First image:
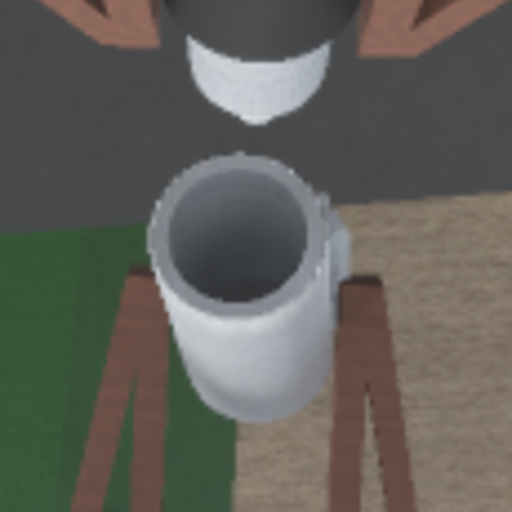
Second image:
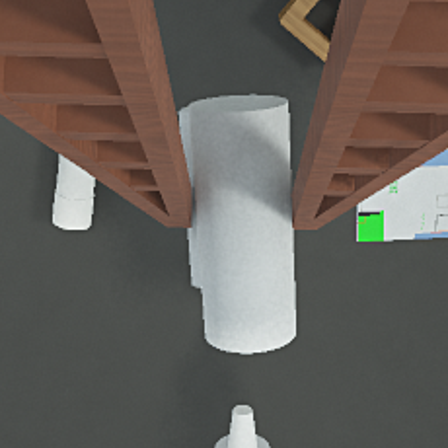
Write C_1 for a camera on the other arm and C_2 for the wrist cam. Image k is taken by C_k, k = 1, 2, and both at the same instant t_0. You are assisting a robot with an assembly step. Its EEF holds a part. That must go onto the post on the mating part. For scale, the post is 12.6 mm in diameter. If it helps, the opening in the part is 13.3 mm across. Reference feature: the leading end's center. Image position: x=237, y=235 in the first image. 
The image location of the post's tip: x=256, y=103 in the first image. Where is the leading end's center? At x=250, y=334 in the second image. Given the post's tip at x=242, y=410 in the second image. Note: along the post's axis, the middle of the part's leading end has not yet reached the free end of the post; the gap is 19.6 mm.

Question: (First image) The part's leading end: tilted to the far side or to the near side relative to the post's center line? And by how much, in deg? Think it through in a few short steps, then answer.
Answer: Leading end at x=237, y=235
30 mm back along its center line: x=253, y=320
If it were straight, that would be at x=235, y=337
The difference has a component of 17.5 px to the far side
At about 8.77 px/mm, that's 17.5 / 8.77 = 2.0 mm
Its tail end leans asin(2.0 / 30) = 4° that way, so its leading end points to the near side
Final answer: near side, 4 degrees

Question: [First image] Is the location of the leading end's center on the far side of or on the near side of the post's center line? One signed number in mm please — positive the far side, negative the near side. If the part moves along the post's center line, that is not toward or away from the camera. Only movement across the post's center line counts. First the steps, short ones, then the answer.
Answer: The first image: leading end at x=237, y=235, post at x=256, y=103
The second image: leading end at x=250, y=334, post at x=242, y=410
Let g be the gap along the axis, d the offset away from the first image's camera, and s the offset to the right in the first image
s ≈ -1.4 mm
In the first image it looks 12.5 mm out along the axis: 0.43 g - 0.9 d - 0.01 s = 12.5
In the second image it looks 14.0 mm out along the axis: 0.84 g + 0.54 d + 0.01 s = 14.0
Solving: g = 19.6 mm, d = -4.5 mm
Final answer: -4.5

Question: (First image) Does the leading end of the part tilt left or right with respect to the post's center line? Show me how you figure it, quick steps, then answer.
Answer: Leading end at x=237, y=235
30 mm back along its center line: x=253, y=320
If it were straight, that would be at x=235, y=337
The difference has a component of 16.9 px right
At about 9.23 px/mm, that's 16.9 / 9.23 = 1.8 mm
Its tail end leans asin(1.8 / 30) = 3° that way, so its leading end points left
Final answer: left
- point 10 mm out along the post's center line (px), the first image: x=255, y=150
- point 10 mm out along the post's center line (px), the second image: x=243, y=366
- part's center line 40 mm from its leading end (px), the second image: x=239, y=119
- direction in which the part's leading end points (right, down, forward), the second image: [0.05, 0.94, 0.35]
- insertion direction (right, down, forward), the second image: [-0.01, 0.91, 0.41]
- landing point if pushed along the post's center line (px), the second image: x=249, y=423
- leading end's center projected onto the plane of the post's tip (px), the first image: x=239, y=151
